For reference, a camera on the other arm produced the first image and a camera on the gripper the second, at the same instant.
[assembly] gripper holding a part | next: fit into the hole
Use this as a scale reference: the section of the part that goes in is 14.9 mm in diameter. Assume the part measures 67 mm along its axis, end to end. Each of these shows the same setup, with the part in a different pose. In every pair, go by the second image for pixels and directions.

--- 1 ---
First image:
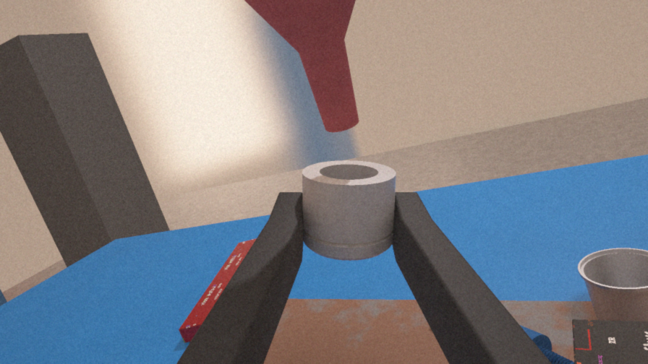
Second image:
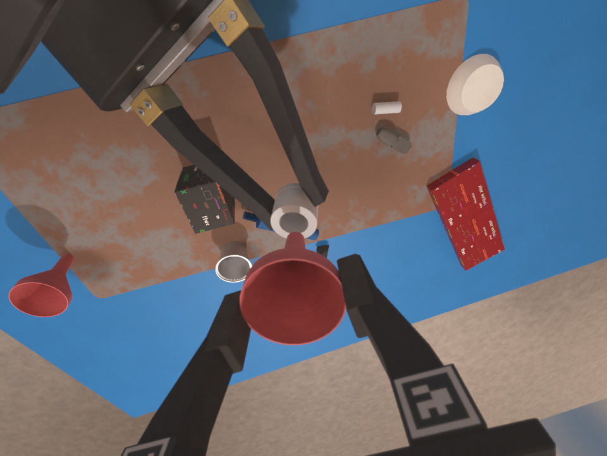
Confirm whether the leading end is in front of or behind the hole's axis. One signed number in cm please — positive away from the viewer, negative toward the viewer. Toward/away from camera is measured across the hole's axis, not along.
-0.08
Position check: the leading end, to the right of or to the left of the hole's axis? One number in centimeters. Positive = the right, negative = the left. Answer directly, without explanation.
0.28
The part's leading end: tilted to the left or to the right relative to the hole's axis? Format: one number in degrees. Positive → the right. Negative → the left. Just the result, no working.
-2

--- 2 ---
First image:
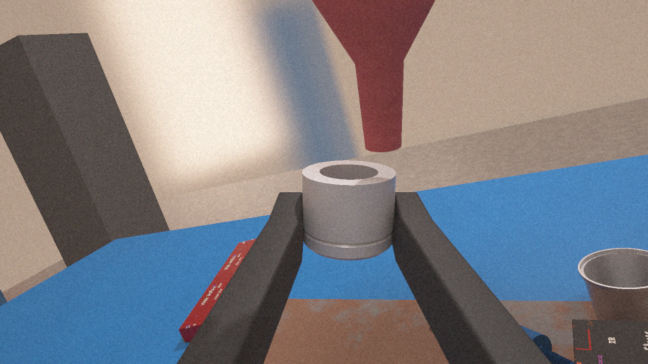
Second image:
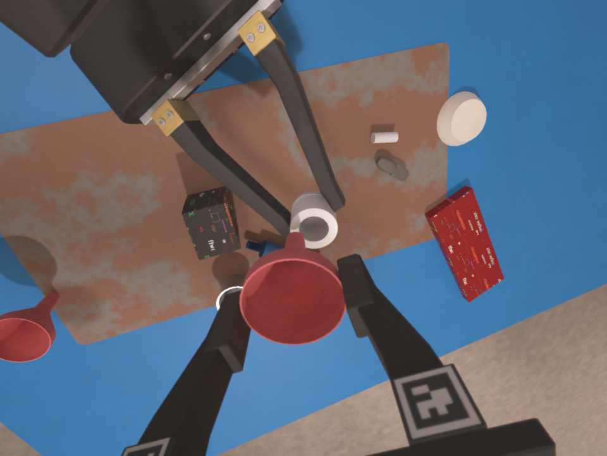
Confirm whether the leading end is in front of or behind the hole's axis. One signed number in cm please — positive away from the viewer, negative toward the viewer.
0.20
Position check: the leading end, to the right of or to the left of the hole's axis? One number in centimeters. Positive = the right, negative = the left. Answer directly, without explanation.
-1.21
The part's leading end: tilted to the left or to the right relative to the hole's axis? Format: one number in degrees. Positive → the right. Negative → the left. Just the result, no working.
-1

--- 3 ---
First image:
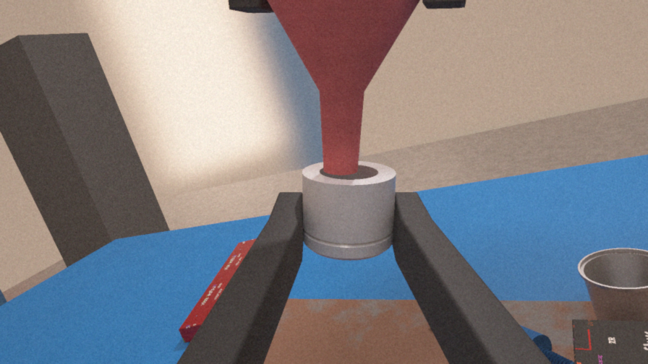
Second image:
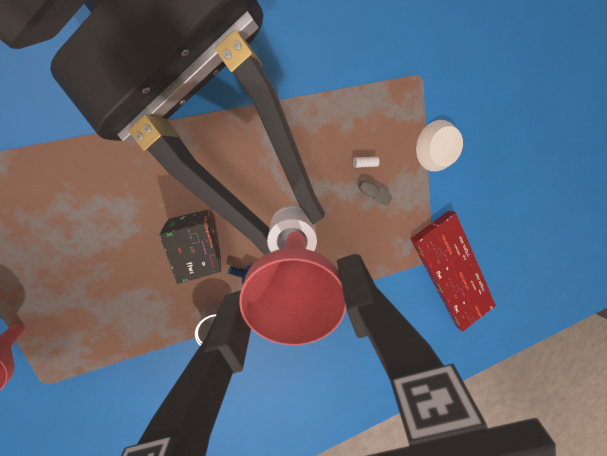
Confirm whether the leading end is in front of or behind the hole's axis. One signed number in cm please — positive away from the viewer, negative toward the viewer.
-0.19
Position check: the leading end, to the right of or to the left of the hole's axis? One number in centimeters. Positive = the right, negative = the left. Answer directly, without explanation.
0.22
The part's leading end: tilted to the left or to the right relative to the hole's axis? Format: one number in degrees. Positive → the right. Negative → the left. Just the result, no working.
0
